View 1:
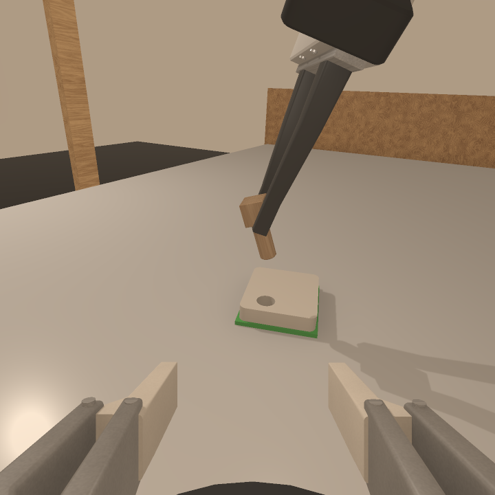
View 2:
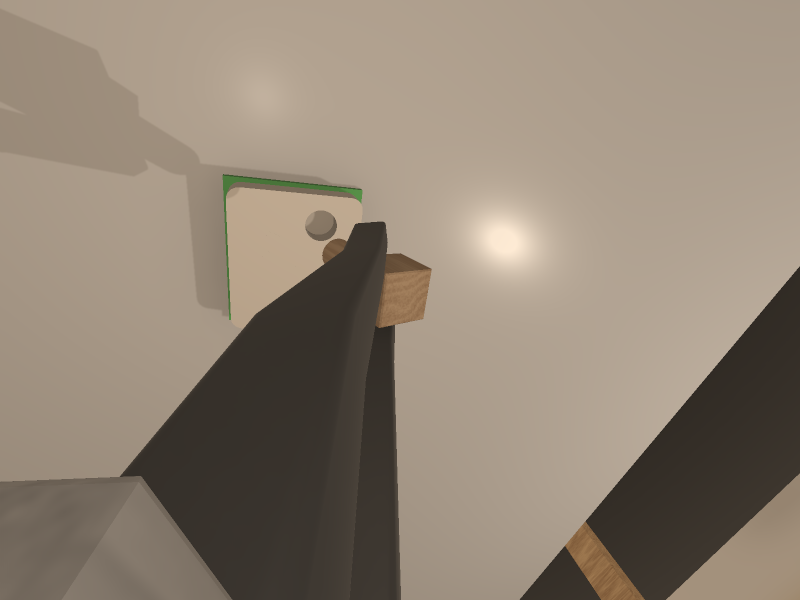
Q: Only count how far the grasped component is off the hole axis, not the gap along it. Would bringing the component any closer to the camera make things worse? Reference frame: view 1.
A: Yes
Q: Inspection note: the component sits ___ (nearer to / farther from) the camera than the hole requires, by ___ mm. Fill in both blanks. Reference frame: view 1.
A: Nearer to, 1.2 mm
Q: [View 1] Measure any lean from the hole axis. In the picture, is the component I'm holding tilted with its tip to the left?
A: No
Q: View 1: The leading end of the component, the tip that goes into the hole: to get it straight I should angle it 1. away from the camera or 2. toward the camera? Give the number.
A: 2
